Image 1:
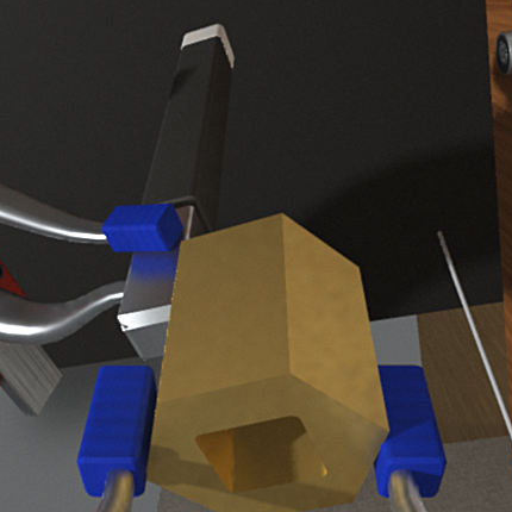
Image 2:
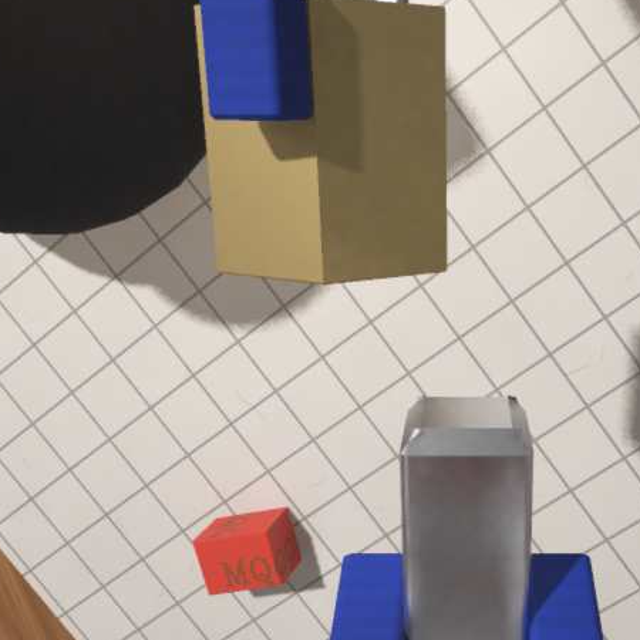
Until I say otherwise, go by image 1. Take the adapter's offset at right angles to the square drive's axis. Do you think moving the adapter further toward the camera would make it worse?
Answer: Yes
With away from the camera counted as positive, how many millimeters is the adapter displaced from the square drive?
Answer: -25.4 mm
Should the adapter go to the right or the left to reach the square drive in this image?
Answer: The left
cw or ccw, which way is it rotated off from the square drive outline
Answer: ccw
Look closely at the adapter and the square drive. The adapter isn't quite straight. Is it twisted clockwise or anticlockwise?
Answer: anticlockwise
